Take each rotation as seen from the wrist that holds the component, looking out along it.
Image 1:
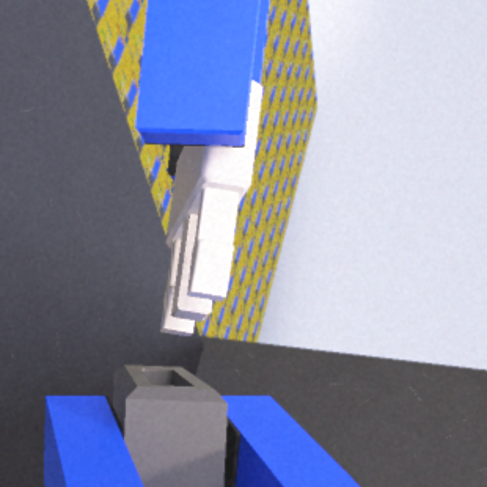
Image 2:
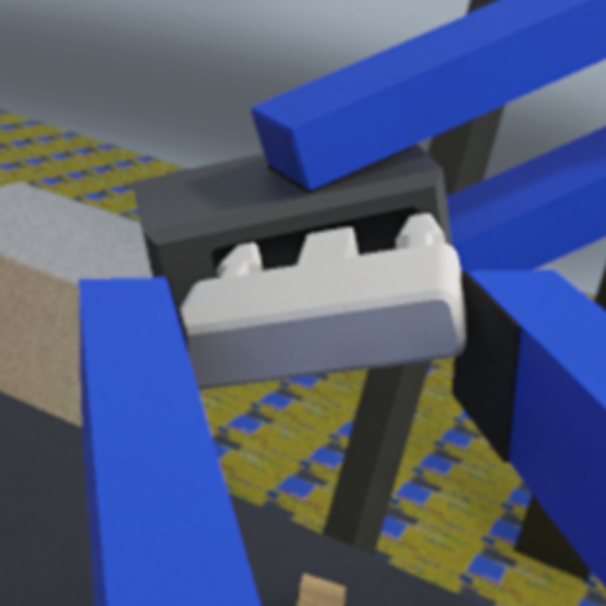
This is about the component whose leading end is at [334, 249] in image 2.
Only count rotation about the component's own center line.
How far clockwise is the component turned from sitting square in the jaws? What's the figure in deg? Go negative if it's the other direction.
-14
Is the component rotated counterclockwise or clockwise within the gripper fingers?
counterclockwise
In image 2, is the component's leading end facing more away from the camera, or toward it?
away
